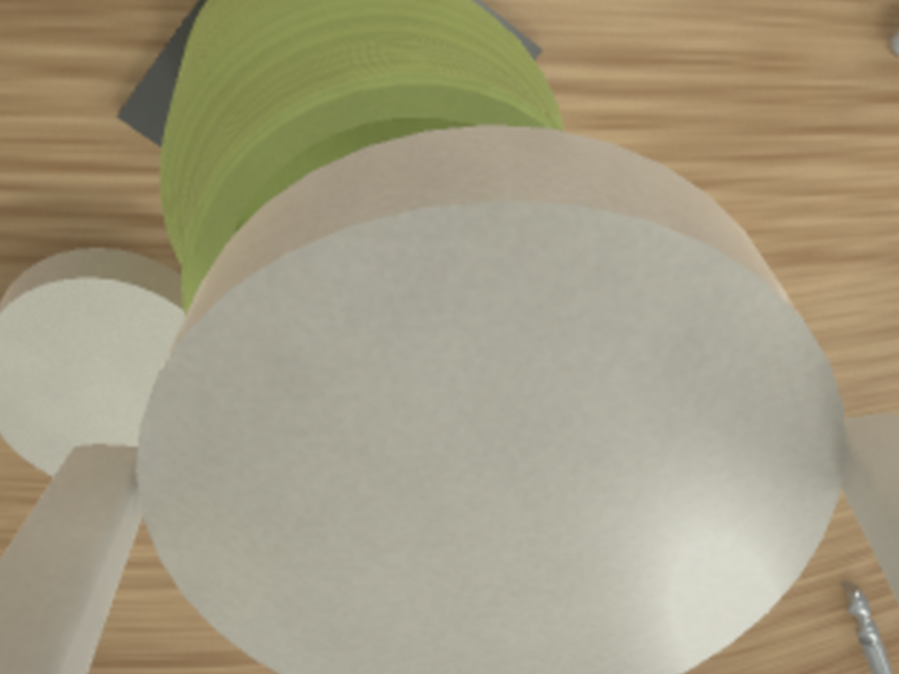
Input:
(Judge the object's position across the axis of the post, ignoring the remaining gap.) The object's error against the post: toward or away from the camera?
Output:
Away
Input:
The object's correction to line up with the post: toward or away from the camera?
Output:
Toward
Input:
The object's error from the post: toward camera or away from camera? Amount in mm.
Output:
Away from camera, 1 mm.
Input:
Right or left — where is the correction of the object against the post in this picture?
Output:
Left
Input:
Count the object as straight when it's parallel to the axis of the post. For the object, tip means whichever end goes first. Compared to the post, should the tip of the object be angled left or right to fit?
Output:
Left.
